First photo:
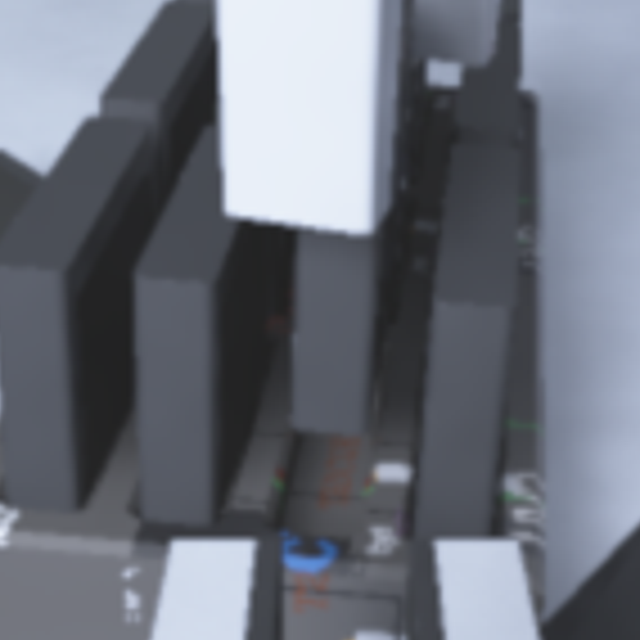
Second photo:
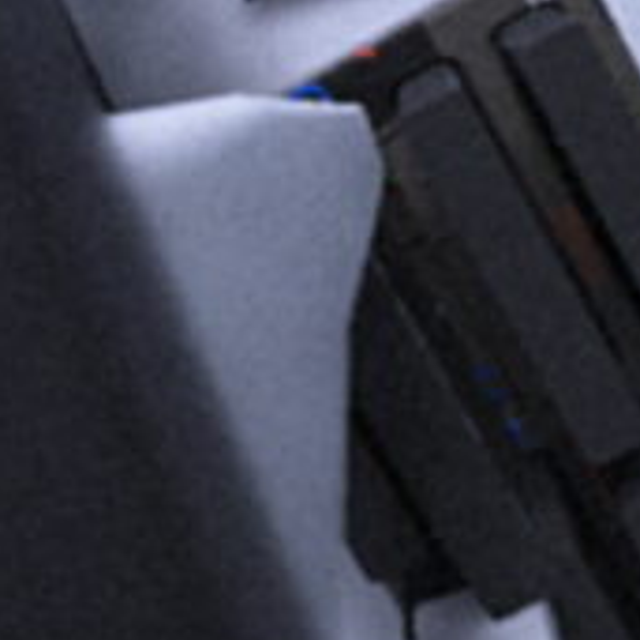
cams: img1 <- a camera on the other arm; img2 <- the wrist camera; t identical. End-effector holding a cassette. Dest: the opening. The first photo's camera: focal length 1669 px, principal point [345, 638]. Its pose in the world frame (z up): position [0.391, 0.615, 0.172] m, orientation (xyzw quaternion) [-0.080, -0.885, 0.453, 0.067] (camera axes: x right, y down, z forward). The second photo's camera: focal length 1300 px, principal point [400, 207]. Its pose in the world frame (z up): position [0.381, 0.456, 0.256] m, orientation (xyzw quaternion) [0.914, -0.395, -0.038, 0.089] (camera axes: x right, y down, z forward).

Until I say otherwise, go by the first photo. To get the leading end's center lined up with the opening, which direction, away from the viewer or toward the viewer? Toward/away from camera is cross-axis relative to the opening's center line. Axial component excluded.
Toward
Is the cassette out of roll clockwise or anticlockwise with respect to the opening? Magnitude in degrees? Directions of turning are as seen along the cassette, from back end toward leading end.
0°
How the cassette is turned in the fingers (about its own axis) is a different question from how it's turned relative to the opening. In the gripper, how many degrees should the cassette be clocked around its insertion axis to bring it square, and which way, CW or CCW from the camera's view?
9° CW
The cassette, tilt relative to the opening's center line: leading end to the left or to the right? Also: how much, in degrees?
0°
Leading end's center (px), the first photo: [349, 337]
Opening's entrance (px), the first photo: [334, 426]
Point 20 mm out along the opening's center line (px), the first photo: [341, 286]
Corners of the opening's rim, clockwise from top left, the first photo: [316, 336], [387, 342], [356, 534], [269, 526]
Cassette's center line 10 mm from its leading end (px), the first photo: [352, 266]
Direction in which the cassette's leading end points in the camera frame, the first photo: [-0.04, 0.81, 0.58]
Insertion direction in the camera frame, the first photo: [-0.05, 0.81, 0.58]
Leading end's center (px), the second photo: [413, 324]
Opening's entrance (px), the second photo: [411, 285]
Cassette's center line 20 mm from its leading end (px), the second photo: [415, 368]
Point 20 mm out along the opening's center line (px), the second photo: [413, 322]
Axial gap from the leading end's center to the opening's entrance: 11.9 mm
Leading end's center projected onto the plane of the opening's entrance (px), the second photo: [412, 302]
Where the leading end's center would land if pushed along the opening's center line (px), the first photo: [344, 418]
